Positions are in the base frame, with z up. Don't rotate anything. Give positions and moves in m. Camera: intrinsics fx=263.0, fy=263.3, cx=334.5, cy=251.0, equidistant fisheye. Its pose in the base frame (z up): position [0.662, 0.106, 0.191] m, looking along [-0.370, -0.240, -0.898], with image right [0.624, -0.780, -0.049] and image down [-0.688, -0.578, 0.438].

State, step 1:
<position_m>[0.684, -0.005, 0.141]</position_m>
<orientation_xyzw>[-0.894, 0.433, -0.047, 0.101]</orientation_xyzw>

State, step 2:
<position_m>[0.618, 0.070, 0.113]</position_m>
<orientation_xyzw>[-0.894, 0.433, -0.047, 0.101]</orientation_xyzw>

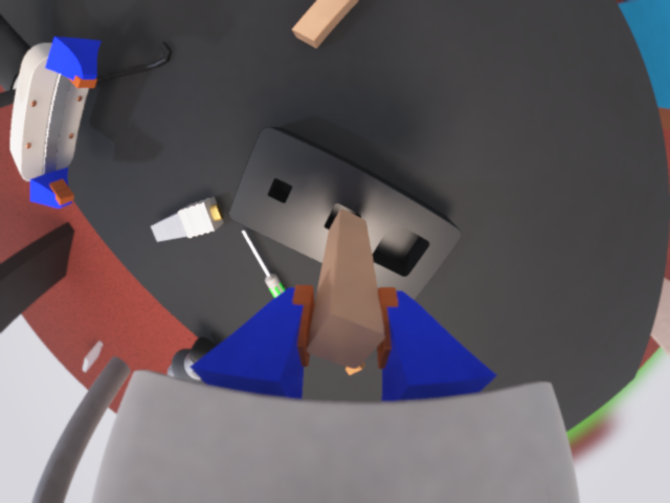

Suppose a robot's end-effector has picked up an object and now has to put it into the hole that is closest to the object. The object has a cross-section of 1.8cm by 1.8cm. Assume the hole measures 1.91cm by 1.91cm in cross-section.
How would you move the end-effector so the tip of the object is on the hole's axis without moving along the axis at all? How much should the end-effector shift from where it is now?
[-0.002, 0.002, 0.000]
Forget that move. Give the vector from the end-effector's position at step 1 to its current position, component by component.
[-0.066, 0.075, -0.028]
